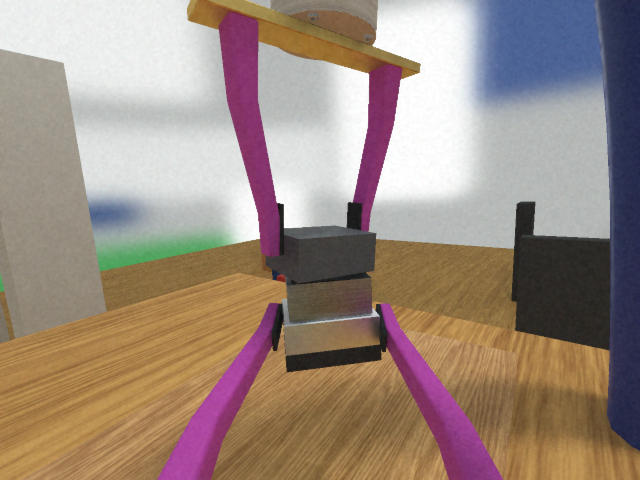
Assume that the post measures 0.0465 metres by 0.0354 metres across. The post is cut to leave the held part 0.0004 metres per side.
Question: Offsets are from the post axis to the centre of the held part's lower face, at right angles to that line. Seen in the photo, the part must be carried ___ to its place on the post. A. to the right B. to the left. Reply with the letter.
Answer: A
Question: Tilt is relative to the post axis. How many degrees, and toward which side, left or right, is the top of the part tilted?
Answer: 4 degrees, right
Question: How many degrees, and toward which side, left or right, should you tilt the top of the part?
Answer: 4 degrees, left
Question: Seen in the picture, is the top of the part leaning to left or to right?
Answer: right
